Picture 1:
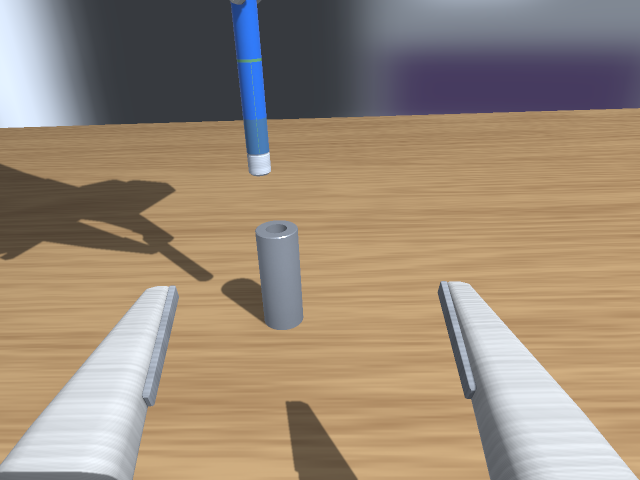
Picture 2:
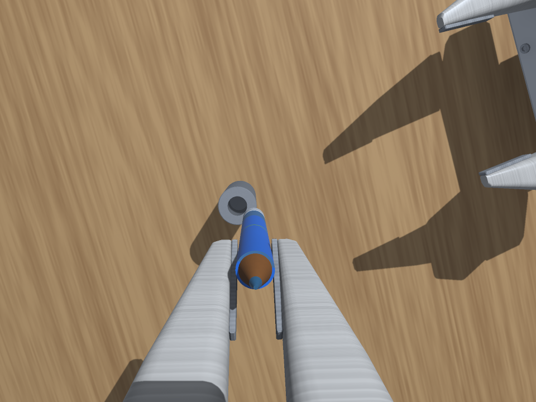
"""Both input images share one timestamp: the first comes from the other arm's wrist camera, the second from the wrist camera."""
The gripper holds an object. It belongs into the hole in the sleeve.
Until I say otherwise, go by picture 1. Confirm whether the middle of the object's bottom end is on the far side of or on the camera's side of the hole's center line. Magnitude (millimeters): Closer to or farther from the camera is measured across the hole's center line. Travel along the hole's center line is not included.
6.8 mm to the camera's side

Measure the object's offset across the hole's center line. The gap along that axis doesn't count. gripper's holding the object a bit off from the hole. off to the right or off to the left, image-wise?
to the left

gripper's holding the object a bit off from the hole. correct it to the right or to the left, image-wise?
to the right

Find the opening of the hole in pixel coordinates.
(276,228)

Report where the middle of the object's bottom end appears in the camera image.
(260,173)

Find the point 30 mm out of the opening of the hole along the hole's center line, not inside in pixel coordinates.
(271,166)

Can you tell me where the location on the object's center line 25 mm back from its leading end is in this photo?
(254,113)

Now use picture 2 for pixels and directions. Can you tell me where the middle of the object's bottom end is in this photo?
(253,218)

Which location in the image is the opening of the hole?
(237,206)

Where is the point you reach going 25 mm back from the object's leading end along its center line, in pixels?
(254,228)

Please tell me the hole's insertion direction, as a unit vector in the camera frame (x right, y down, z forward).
[-0.03, -0.11, 0.99]

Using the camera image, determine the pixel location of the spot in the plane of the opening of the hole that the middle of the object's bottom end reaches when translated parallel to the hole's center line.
(253,209)

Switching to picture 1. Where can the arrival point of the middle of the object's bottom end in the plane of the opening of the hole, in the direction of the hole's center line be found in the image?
(266,235)

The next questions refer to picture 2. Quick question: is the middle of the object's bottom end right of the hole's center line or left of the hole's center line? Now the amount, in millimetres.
8.2 mm right
